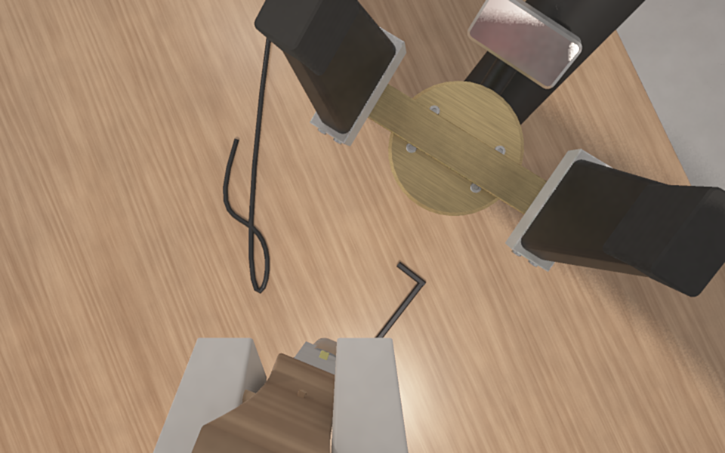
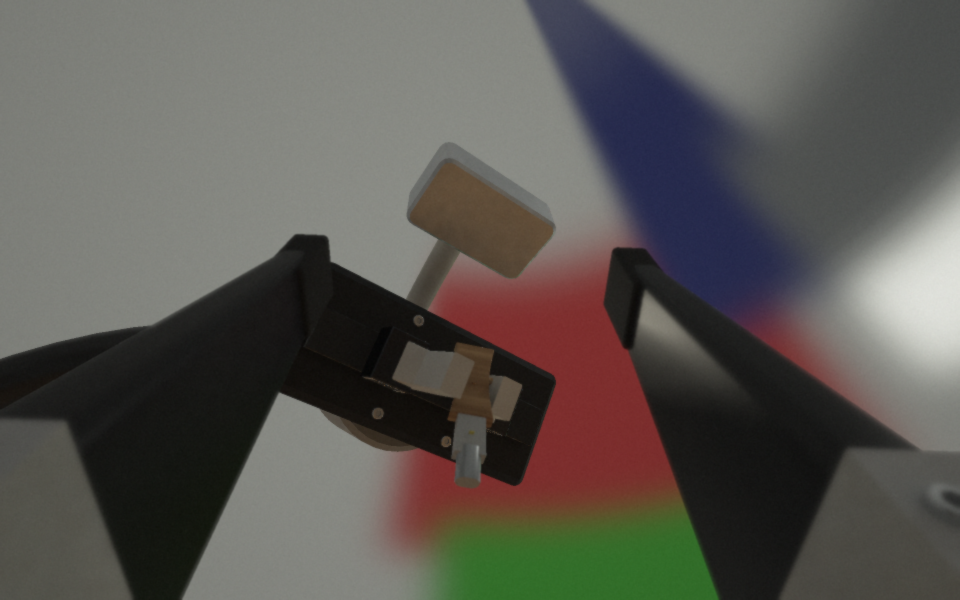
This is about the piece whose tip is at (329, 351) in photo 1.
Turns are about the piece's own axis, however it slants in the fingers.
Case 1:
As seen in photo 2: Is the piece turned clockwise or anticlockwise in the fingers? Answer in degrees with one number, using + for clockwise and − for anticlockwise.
-21
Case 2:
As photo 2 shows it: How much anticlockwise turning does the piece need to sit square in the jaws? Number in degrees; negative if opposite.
-21
